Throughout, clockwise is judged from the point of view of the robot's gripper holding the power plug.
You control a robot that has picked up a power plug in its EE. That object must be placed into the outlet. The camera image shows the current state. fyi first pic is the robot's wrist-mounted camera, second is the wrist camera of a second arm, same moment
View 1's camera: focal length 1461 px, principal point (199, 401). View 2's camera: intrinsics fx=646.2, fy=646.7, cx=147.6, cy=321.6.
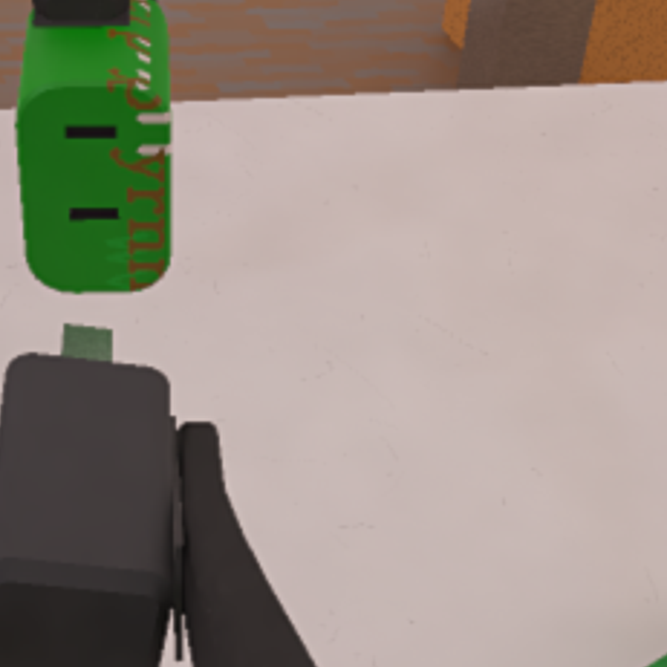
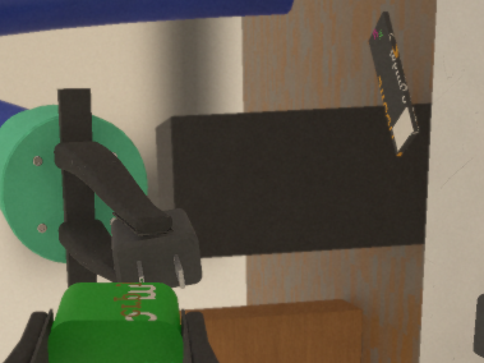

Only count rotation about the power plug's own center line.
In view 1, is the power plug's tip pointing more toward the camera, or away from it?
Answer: away
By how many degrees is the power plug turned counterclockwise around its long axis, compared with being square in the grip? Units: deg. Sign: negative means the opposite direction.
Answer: -9
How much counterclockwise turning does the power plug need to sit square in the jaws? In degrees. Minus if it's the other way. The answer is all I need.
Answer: 9
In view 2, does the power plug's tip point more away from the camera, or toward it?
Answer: toward
